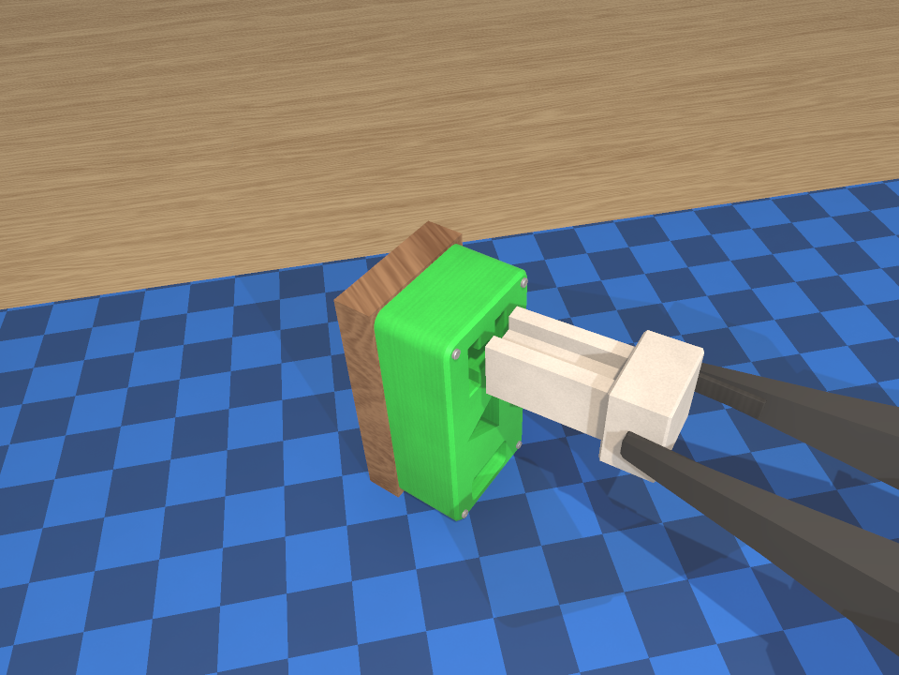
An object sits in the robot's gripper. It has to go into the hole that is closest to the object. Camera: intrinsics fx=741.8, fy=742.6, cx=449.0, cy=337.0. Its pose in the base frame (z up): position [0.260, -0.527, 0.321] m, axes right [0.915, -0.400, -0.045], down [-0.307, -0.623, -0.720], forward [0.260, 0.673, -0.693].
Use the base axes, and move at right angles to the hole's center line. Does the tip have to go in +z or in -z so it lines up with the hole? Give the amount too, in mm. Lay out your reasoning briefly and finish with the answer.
Move down in the image ≈ 3.6 mm, along [-0.66, -0.40, -0.64]
Move away from the camera ≈ 3.5 mm, along [0.55, 0.33, -0.77]
z: 3.6 × -0.64 + 3.5 × -0.77 = -5.0 mm
So: -z, 5.0 mm

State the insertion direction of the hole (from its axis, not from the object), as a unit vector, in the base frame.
[-0.52, 0.86, 0.00]

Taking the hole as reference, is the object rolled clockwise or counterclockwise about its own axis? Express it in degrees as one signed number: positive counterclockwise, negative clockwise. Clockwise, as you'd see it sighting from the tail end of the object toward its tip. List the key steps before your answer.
Across its tip, its midline runs from (485, 370) to (516, 330)
Matched to the hole, that would run from (485, 370) to (516, 330)
So it's rolled about 0°
So: 0

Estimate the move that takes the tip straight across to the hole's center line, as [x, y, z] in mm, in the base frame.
[-0.4, -0.2, -5.0]

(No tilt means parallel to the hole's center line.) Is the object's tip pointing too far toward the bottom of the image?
Yes

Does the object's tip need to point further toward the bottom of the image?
No

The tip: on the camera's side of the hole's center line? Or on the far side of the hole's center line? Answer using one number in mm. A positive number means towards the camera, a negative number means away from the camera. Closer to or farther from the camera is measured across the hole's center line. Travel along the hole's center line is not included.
3.5

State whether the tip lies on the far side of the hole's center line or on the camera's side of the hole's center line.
Camera's side

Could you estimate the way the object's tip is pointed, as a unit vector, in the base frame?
[-0.58, 0.82, -0.01]

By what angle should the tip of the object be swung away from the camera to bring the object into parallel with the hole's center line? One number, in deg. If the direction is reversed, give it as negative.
2

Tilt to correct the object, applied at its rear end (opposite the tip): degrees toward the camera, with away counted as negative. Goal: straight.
2°
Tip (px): (501, 349)
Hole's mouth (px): (488, 353)
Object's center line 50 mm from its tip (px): (615, 392)
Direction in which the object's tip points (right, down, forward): [-0.86, -0.32, 0.40]

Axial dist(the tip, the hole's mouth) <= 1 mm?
No
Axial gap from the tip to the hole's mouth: 6.4 mm
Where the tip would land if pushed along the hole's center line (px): (488, 344)
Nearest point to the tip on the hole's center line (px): (500, 359)
